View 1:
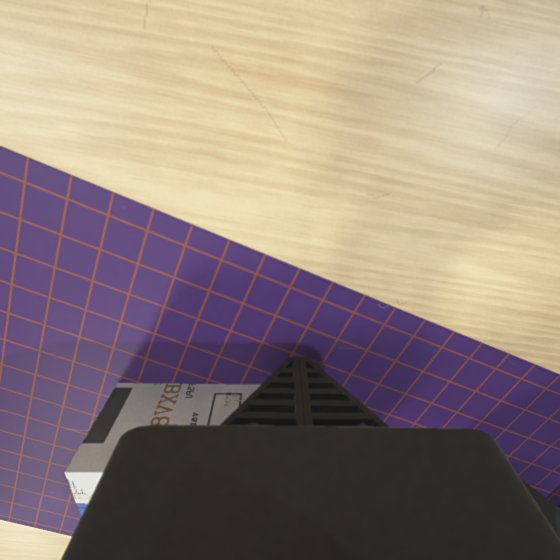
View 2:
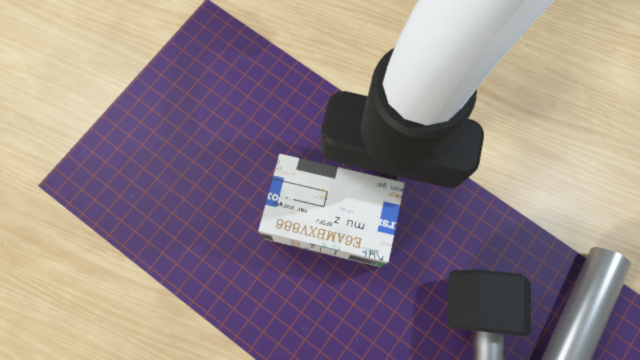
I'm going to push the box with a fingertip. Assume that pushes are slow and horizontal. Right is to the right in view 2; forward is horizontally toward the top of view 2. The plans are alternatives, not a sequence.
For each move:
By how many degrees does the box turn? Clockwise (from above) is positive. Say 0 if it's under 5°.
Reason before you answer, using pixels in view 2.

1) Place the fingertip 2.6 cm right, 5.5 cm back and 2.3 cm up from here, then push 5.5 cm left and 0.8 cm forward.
Center of mass: (331, 212)
Path: (422, 222) to (356, 213)
The line of the push goes through the center of mass.
That leaves almost no lever to turn it.
Answer: 0

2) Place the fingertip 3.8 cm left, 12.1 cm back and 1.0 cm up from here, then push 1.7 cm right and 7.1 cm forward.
Center of mass: (331, 212)
Path: (347, 303) to (365, 219)
Looking along the push, its line passes 3.0 cm right of the center of mass.
Pushing on the right turns it counterclockwise.
Answer: -21
